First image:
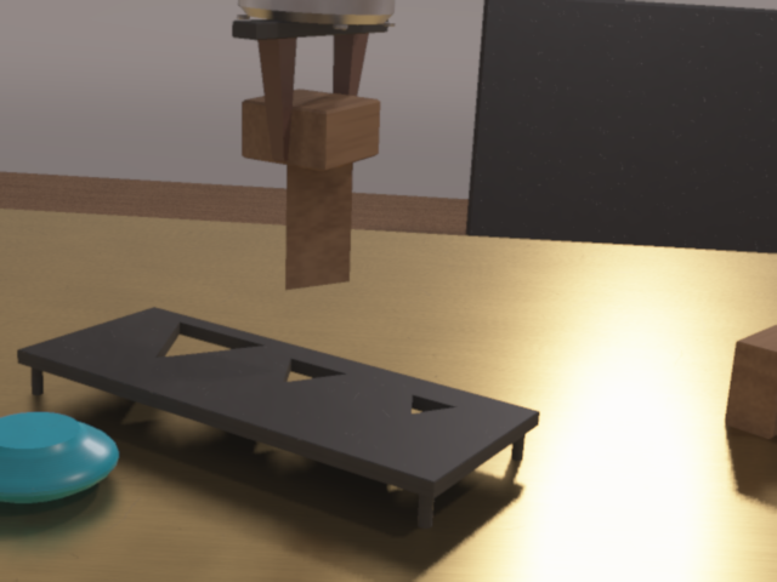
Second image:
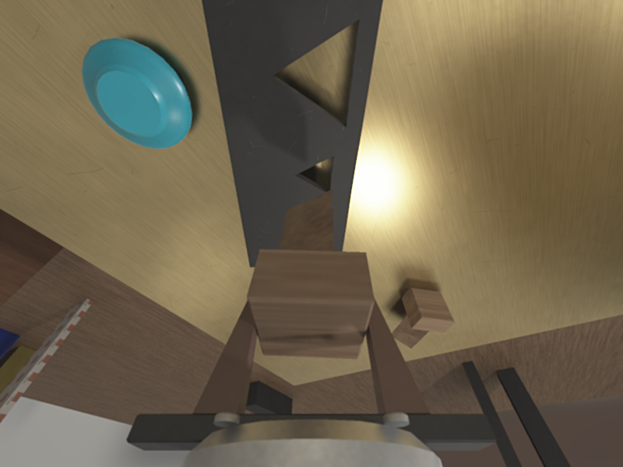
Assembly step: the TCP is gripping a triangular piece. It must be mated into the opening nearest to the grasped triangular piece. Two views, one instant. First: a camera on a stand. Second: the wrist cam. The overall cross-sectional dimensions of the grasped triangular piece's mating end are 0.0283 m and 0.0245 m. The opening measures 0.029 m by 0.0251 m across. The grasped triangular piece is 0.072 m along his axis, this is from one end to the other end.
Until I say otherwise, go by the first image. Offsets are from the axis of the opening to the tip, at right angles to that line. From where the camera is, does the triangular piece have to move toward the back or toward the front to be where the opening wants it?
back
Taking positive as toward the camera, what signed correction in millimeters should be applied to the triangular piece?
-3 mm
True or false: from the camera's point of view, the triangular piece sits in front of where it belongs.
True
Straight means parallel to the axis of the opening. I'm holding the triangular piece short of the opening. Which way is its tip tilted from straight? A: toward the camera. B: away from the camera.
B
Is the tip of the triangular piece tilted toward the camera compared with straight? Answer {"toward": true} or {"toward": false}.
{"toward": false}
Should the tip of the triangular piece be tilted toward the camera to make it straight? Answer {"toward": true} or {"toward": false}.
{"toward": true}
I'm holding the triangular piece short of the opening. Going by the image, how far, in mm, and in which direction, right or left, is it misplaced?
1 mm, left
